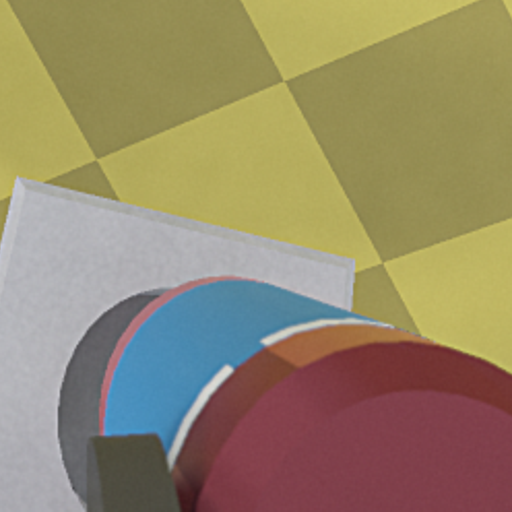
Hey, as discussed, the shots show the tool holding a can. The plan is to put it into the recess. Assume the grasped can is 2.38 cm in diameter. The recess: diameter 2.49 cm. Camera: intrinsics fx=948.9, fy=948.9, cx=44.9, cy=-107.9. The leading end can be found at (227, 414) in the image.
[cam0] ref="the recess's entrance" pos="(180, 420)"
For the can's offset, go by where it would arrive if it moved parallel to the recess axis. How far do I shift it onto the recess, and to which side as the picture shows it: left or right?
2.3 mm to the left
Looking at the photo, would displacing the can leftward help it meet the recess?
Yes
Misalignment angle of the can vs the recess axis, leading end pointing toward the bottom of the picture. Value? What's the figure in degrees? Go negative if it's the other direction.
-8
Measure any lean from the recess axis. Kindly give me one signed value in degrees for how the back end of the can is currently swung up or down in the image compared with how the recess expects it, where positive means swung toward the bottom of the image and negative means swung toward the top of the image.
+8°
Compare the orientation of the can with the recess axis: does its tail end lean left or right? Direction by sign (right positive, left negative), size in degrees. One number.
0
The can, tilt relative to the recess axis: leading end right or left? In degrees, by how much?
0 deg
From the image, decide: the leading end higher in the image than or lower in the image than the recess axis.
higher
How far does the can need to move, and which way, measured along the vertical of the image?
1.2 mm toward the bottom
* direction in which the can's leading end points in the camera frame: [-0.05, 0.30, 0.95]
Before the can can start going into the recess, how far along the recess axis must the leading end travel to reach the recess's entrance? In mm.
Can't tell exactly when looking along the axis: roughly 5 to 17 mm. A look from the side would settle it.
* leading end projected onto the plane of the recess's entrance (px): (202, 406)
